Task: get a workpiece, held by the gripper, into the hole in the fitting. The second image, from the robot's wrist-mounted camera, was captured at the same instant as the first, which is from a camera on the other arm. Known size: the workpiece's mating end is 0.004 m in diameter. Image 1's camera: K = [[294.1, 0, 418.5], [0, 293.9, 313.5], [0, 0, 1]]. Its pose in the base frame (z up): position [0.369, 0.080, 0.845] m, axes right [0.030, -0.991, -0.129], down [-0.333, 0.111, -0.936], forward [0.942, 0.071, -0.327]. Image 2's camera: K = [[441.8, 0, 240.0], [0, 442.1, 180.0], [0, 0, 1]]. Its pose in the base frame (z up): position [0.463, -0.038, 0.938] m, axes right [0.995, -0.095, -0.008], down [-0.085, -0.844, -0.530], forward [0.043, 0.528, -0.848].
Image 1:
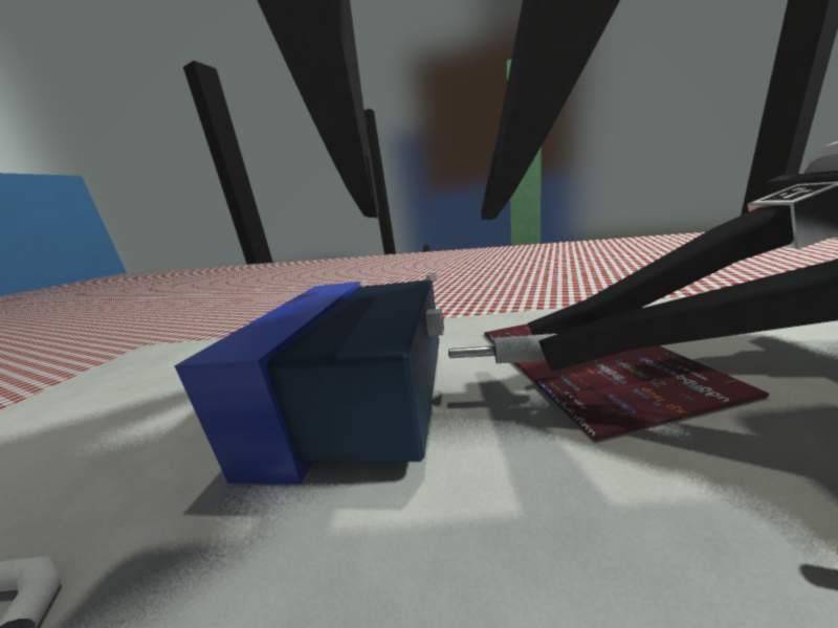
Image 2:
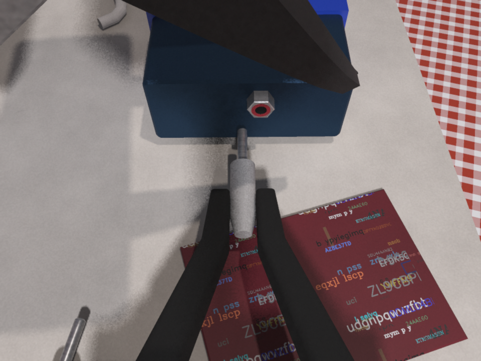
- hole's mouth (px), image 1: (442, 321)
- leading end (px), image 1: (448, 353)
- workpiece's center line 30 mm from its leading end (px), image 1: (527, 348)
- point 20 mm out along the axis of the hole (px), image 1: (492, 317)
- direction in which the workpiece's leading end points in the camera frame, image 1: [-0.98, 0.08, 0.16]
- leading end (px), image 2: (242, 130)
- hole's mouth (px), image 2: (260, 110)
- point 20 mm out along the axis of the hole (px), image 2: (262, 150)
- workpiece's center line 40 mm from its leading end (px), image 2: (243, 214)
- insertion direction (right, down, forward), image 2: [0.00, -0.85, 0.53]
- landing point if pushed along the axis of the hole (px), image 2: (242, 127)
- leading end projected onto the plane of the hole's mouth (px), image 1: (444, 353)
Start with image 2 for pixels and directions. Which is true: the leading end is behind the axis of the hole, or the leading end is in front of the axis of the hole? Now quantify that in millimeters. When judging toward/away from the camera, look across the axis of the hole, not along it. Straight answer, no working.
behind, 10.5 mm
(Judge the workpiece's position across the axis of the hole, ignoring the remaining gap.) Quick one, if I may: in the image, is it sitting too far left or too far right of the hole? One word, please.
left
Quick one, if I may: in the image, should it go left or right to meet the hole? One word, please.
right
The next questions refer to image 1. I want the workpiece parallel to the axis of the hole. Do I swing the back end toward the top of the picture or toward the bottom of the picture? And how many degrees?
0°
